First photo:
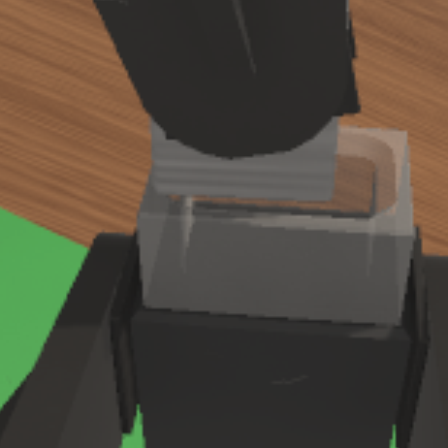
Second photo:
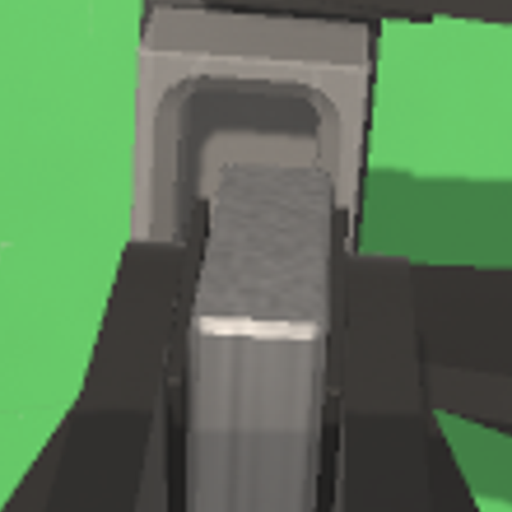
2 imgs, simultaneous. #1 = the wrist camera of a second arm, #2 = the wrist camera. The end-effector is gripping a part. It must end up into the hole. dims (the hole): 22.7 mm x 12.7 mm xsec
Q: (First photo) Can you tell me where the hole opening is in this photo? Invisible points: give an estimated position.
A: [281, 168]
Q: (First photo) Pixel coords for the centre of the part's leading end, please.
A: [245, 176]
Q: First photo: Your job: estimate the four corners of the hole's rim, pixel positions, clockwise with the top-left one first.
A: [191, 131], [377, 144], [379, 209], [176, 195]
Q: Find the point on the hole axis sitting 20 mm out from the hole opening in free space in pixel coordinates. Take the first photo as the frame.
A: [288, 14]
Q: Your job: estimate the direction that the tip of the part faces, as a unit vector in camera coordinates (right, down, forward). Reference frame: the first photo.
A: [-0.04, 0.77, 0.64]
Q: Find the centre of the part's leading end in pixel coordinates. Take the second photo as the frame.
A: [272, 263]
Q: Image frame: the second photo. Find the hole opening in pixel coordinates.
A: [242, 218]
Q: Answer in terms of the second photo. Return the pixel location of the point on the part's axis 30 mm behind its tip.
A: [253, 437]
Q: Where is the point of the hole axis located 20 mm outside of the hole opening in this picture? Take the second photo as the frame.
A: [227, 319]
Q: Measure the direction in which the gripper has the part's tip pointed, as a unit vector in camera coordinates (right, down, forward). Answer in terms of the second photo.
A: [0.03, -0.39, 0.92]
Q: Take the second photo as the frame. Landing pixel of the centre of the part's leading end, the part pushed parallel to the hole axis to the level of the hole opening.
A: [272, 259]
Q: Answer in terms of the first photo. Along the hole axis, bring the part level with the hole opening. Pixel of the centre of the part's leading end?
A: [245, 182]
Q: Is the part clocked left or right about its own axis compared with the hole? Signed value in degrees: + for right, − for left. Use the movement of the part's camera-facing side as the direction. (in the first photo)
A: 2
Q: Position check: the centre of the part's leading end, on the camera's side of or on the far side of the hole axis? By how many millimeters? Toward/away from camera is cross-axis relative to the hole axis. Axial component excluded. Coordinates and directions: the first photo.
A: camera's side, 2.8 mm
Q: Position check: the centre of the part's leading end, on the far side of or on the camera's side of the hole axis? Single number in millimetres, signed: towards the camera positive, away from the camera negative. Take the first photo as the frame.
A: 2.8
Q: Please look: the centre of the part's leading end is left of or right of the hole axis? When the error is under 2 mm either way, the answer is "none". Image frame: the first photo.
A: left
